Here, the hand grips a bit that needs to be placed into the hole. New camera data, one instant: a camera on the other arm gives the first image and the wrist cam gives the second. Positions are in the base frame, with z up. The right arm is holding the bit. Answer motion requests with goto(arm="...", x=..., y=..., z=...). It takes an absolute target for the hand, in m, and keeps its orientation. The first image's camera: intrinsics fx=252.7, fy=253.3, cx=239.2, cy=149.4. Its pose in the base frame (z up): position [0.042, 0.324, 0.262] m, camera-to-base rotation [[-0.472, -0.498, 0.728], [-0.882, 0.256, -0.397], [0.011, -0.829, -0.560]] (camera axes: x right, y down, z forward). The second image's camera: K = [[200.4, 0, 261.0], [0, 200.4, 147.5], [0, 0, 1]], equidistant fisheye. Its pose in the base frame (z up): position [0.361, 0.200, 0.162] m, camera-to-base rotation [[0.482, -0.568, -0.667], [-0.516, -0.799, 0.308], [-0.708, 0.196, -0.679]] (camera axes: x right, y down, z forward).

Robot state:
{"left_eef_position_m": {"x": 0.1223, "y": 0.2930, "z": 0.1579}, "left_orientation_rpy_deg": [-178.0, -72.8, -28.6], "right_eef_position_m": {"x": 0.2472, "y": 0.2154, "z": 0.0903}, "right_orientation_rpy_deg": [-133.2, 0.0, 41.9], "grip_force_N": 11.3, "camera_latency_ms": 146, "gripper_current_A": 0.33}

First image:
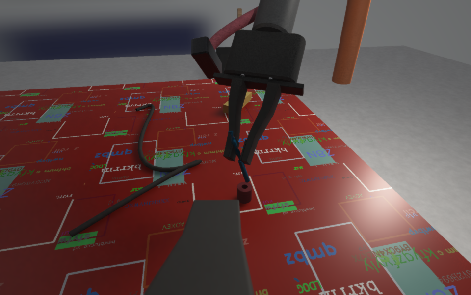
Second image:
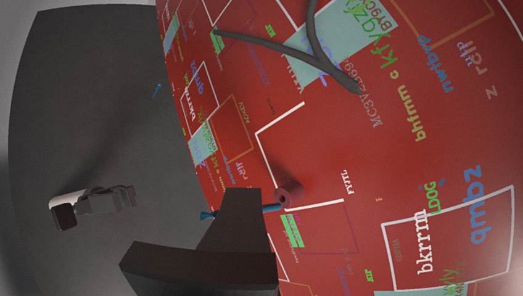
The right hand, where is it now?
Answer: {"x": 0.2472, "y": 0.2154, "z": 0.0903}

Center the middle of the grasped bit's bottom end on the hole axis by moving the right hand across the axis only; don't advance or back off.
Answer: goto(arm="right", x=0.2472, y=0.2195, z=0.0903)

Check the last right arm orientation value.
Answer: [-133.2, 0.0, 41.9]
